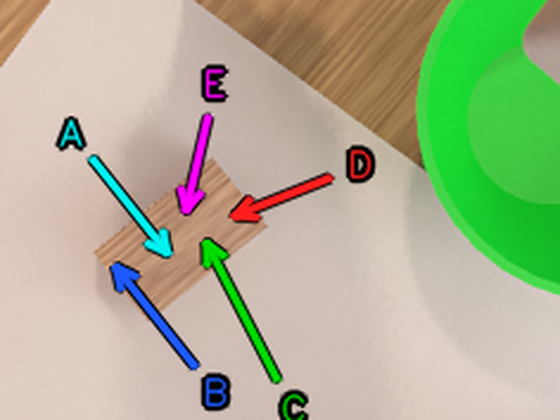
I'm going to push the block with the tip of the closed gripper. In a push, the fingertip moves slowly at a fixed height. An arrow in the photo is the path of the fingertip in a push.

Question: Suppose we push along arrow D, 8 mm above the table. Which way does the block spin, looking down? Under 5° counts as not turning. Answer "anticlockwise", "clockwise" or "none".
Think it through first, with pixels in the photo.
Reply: The push goes from (329, 178) to (235, 215).
In the photo, it goes mostly left.
The center of mass is at (179, 238).
The push's line passes through the center of mass.
Pushing left, through the center of mass, slides it with almost no turn.
Answer: none
